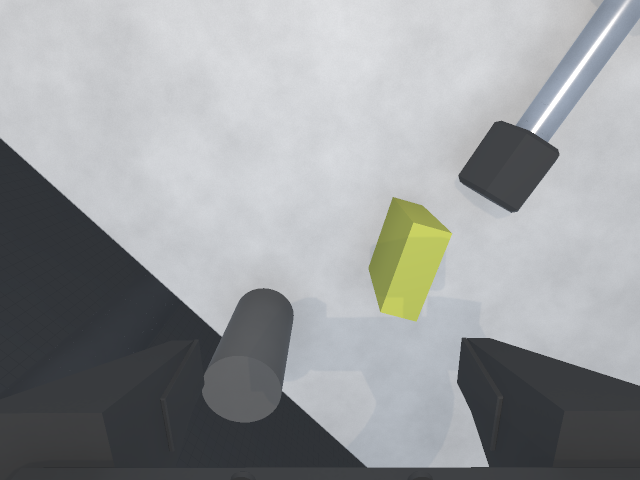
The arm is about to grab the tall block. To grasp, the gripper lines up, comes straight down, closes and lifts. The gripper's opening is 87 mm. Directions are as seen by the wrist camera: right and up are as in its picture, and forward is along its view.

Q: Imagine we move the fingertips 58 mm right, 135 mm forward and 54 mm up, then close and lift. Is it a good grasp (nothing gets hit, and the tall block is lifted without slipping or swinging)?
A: Yes.

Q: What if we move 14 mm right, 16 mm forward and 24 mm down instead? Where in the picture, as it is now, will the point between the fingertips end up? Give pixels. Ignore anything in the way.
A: (364, 409)

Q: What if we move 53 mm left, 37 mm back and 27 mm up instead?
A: (115, 297)

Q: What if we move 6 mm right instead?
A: (347, 361)

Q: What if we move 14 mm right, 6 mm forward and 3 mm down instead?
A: (368, 364)
